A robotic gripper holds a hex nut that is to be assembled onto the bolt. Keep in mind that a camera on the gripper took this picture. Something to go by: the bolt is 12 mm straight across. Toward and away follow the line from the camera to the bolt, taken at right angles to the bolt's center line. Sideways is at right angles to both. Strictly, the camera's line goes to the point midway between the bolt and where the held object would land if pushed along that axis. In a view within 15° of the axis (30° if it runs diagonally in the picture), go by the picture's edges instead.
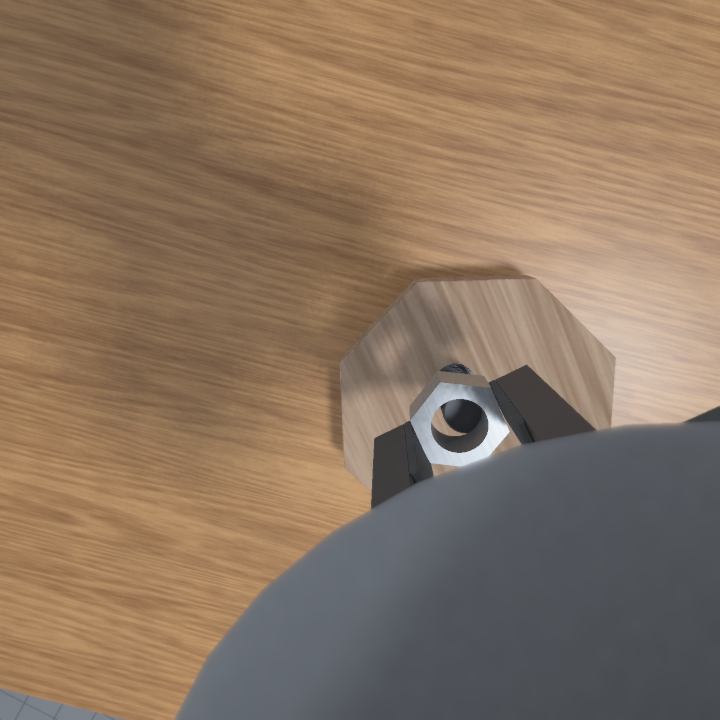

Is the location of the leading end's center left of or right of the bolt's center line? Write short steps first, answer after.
Leading end at (455, 411), bolt at (467, 411)
Gap along the axis ≈ 2.3 mm
Pushed straight on, it lands at (454, 408)
Its miss has a component of 10.9 px left
Scale that way ≈ 4.12 px/mm
Offset = 10.9 / 4.12 = 2.6 mm
Answer: Left
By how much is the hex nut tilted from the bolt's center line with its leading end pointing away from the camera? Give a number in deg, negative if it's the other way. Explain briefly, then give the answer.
If it were straight, the hex nut would be seen about 20° from end-on
It's seen about 20° from end-on
Its tail end leans 20 - 20 = 0°
Answer: 0
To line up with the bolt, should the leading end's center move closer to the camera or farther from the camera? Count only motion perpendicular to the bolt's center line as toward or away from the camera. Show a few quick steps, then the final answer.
Leading end at (455, 411), bolt at (467, 411)
Gap along the axis ≈ 2.3 mm
Pushed straight on, it lands at (454, 408)
Its miss has a component of 8.0 px closer to the camera
Scale that way ≈ 3.89 px/mm
Offset = 8.0 / 3.89 = 2.1 mm
Answer: Farther
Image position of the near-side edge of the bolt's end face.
(458, 391)
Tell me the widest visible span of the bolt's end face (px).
47
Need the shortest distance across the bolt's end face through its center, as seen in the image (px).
44
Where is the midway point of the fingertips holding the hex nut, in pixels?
(457, 419)
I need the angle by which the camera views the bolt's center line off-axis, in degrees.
20
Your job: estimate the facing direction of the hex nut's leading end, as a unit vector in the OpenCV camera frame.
[0.07, -0.24, 0.97]
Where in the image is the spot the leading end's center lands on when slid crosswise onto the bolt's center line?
(468, 415)
